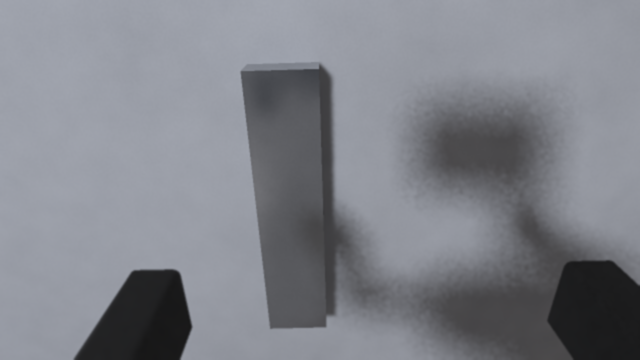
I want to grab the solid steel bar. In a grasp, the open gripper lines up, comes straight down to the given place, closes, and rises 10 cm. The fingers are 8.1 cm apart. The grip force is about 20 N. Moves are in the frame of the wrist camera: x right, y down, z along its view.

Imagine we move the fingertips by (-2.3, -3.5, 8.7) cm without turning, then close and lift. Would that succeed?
Yes

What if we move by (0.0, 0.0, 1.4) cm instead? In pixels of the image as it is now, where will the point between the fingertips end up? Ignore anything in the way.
(363, 279)

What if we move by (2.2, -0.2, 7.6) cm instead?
(401, 237)
